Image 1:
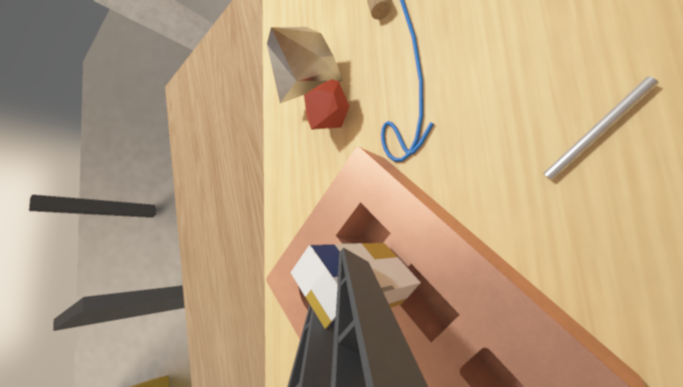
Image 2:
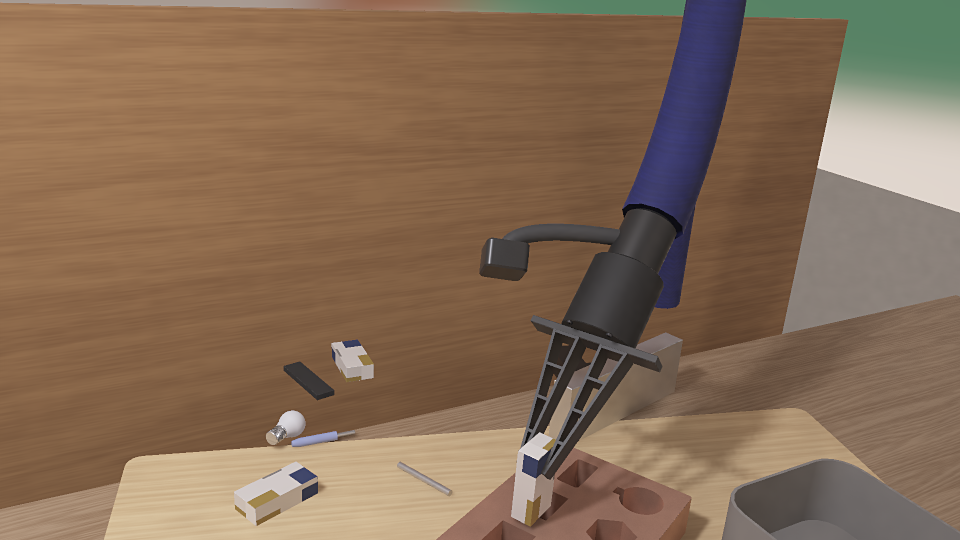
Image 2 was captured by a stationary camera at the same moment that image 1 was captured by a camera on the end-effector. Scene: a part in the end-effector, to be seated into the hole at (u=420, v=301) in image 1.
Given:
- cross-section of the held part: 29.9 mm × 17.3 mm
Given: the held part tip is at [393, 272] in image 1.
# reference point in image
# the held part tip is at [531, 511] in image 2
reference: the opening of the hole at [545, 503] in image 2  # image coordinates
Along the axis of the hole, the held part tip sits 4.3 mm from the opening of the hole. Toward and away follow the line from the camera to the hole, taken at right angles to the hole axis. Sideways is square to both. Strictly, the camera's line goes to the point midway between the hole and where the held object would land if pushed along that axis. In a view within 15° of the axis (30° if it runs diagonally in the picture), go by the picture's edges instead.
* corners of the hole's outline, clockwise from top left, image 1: [411, 263], [460, 314], [431, 343], [387, 290]
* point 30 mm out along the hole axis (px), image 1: [395, 311]
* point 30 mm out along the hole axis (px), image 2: [548, 471]
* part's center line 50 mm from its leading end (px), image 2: [537, 458]
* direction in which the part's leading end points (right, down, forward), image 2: [-0.07, 0.91, 0.42]
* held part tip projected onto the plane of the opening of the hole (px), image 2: [530, 516]
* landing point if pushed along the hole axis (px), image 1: [396, 272]
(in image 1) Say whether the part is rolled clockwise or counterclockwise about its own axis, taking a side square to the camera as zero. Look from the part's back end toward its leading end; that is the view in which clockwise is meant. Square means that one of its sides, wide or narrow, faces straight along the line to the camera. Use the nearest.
counterclockwise
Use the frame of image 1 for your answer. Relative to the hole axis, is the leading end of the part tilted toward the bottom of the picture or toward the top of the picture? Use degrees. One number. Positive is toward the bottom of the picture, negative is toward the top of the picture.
+0.7
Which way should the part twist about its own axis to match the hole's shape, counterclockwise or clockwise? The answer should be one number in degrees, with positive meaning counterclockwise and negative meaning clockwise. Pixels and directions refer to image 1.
0.0
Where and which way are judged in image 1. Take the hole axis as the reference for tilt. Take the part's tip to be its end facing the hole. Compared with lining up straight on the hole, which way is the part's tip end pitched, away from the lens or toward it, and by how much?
Toward the lens, 2.8°
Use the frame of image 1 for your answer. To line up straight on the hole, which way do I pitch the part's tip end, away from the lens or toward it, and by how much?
Away from the lens, 2.8°
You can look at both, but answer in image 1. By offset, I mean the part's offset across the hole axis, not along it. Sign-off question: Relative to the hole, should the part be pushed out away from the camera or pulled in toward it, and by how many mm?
In toward the camera, 8.7 mm
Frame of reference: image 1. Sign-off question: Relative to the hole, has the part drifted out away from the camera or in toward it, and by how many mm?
Out away from the camera, 8.7 mm
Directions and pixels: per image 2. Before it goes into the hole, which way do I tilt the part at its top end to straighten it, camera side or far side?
Far side
